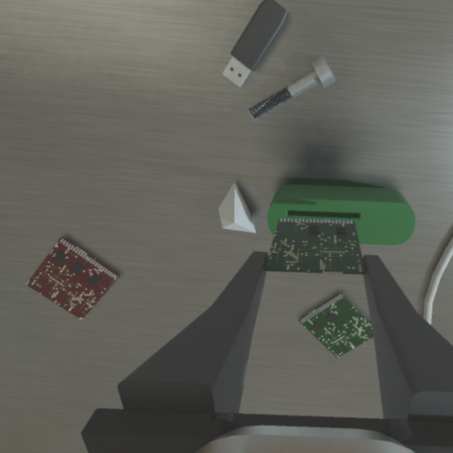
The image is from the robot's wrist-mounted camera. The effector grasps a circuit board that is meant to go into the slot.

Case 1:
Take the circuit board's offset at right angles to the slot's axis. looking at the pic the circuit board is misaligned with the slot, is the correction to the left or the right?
to the right

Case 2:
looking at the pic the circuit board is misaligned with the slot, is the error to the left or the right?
to the left

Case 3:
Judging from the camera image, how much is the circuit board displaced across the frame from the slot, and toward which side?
3.6 mm toward the left

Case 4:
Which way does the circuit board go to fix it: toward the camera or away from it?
Away from the camera, 3.9 mm.

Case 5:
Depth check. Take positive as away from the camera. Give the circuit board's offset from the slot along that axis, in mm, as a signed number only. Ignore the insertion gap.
-3.9

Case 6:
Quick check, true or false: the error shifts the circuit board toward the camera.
True
